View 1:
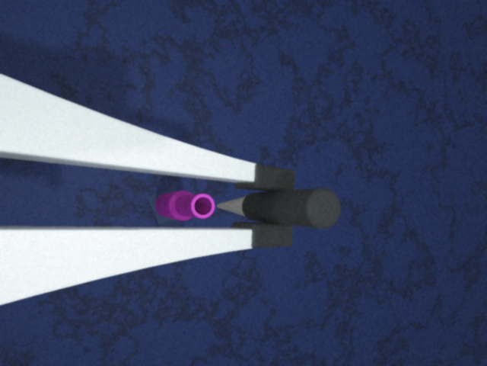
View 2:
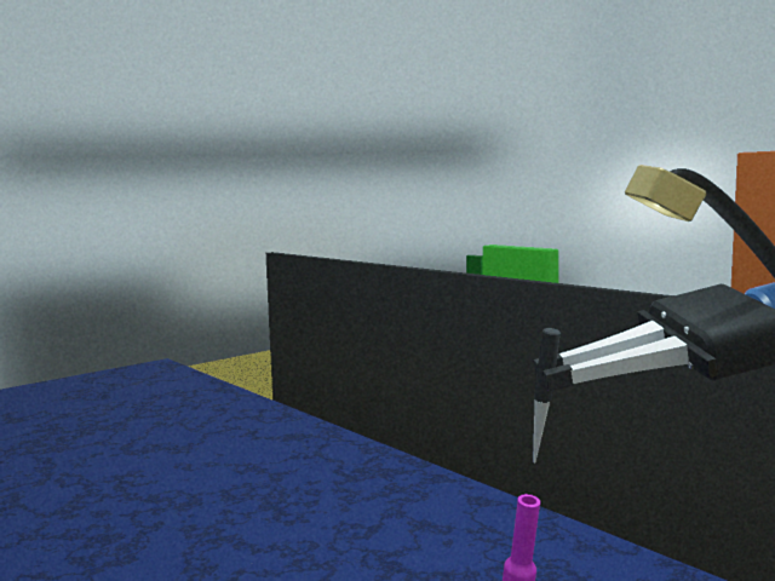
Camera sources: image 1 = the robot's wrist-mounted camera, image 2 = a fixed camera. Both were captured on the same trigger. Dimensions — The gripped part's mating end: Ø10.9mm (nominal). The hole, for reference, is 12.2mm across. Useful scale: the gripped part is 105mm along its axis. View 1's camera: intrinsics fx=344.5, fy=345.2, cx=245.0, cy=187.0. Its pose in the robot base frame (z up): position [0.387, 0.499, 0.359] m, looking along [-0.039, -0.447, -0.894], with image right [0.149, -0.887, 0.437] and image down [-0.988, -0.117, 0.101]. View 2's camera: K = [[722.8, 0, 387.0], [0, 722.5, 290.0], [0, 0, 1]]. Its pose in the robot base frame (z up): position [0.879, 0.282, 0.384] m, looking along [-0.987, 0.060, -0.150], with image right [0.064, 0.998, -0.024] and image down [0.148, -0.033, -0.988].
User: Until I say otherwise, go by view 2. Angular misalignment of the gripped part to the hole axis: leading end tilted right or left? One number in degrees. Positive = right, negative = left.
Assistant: 0
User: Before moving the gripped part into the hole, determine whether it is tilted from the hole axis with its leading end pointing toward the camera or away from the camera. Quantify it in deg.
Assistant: 0°
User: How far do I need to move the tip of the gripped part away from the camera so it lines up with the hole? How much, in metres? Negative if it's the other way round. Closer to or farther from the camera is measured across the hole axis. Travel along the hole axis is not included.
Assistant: 0.0003
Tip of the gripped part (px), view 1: (218, 205)
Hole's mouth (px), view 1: (203, 206)
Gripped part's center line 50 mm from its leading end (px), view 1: (253, 206)
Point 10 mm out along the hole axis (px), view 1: (207, 206)
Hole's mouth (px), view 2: (529, 500)
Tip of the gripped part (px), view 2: (534, 462)
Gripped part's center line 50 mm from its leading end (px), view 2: (542, 401)
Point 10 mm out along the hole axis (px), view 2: (530, 488)
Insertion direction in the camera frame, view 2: [-0.06, 0.96, 0.28]
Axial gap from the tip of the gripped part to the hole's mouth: 0.0333 m
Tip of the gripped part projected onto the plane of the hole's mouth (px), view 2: (529, 500)
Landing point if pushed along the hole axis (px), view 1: (203, 205)
